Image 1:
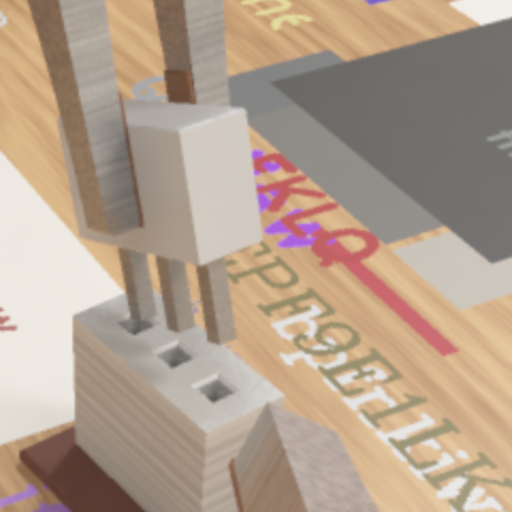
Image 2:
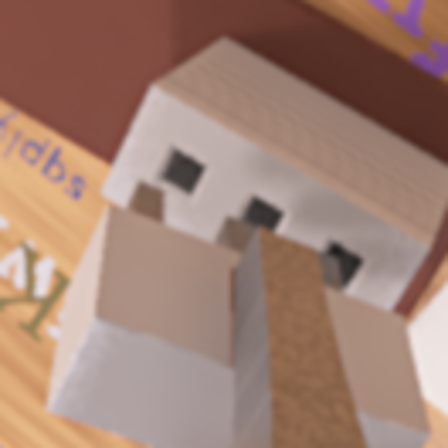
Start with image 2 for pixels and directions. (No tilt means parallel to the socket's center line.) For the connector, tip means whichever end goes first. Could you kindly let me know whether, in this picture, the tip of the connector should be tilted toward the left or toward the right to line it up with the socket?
The tip should be tilted toward the right.
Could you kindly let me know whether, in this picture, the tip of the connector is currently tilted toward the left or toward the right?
The tip is tilted toward the left.
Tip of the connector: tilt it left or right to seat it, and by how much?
Right by 18°
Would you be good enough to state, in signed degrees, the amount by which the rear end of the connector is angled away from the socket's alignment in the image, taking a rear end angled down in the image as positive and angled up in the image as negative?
+10°
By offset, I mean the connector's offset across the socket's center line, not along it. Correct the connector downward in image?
Yes
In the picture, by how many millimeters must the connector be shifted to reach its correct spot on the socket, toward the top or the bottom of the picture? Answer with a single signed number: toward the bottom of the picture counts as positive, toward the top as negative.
+0.8 mm
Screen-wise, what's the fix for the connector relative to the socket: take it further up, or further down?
Take it further down on the screen.
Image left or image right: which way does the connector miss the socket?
Image left
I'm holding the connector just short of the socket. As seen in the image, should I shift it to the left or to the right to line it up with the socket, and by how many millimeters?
To the right, 1.5 mm
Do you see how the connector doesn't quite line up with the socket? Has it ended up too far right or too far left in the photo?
It's ended up too far left.
